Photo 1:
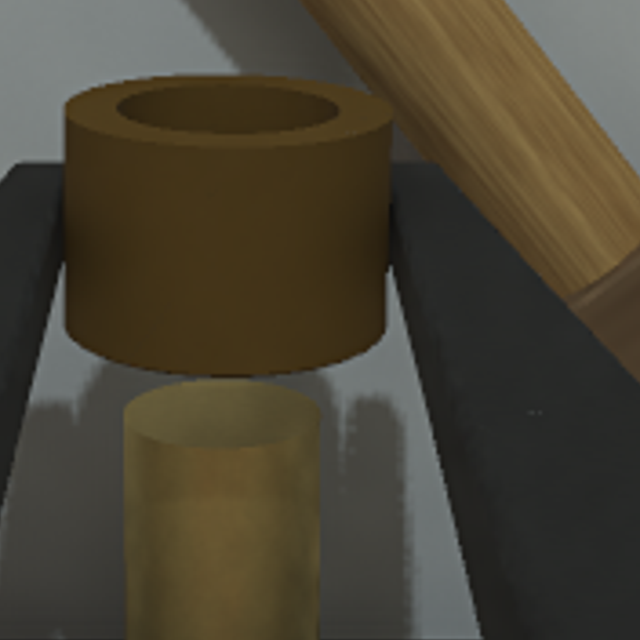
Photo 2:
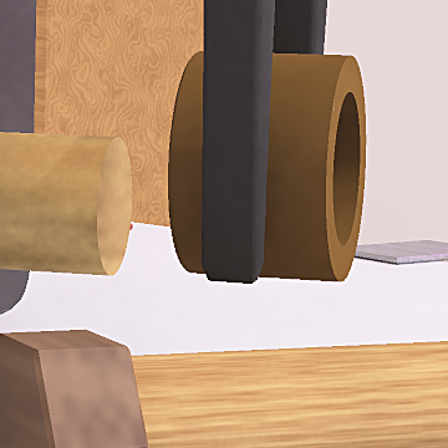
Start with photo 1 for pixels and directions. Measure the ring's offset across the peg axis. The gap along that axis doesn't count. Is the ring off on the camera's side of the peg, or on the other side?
the camera's side

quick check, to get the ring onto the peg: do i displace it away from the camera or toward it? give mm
away from the camera, 5.6 mm

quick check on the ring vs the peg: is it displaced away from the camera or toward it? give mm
toward the camera, 5.6 mm
